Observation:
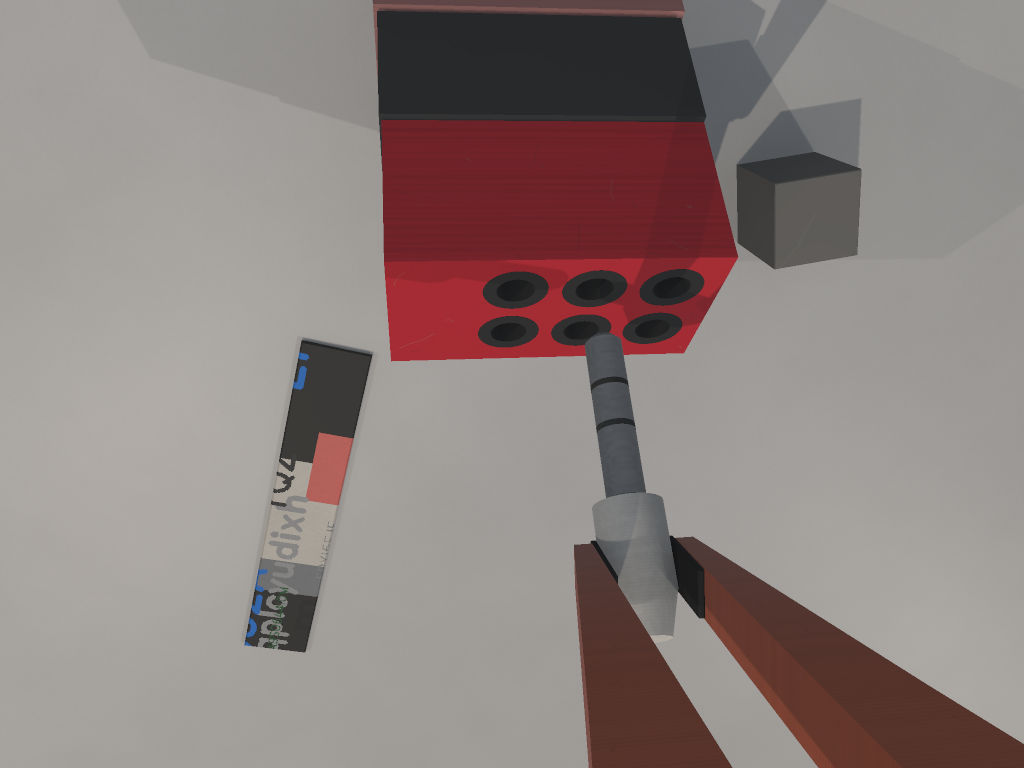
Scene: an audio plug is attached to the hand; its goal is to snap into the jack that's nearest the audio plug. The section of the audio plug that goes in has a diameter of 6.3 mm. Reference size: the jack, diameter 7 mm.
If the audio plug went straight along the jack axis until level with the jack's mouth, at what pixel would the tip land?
(594, 286)
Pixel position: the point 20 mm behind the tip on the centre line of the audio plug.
(618, 445)
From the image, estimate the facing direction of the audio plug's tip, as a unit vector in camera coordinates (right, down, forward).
[-0.08, -0.89, 0.44]
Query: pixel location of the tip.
(602, 338)
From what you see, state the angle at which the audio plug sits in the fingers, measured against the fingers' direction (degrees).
56
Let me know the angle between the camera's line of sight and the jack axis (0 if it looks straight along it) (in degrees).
57
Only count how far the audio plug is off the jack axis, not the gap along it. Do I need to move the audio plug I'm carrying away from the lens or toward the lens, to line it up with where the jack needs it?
I need to move it away from the lens.
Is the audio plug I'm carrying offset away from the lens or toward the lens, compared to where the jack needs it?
It's offset toward the lens.
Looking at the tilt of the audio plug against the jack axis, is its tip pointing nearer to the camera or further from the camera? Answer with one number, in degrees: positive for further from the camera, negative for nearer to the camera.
0
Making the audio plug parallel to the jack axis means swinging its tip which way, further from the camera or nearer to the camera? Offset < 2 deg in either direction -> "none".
none
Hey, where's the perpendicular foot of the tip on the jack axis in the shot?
(602, 342)
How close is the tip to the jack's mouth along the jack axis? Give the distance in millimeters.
11.0 mm
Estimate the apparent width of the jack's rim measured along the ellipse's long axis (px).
39
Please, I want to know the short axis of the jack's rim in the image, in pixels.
21
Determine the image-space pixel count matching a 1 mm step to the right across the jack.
5.6
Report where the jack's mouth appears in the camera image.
(594, 289)
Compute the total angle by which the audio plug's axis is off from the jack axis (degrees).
0
